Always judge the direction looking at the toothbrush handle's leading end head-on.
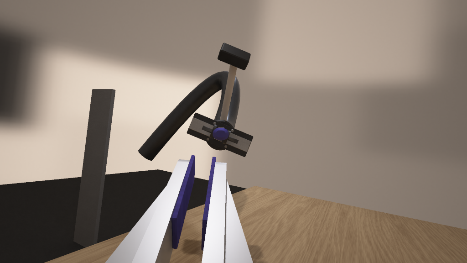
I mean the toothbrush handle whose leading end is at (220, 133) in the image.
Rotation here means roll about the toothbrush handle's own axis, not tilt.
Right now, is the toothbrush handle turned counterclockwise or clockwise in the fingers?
counterclockwise

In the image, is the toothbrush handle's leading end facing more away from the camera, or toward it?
toward
